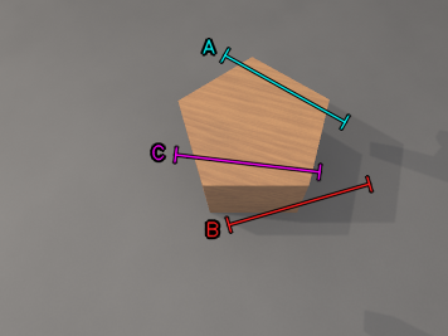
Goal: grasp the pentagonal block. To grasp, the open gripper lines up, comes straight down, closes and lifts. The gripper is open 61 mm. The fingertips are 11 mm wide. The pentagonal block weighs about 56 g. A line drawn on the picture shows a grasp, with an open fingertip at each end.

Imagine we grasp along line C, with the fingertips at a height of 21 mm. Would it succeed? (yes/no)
yes
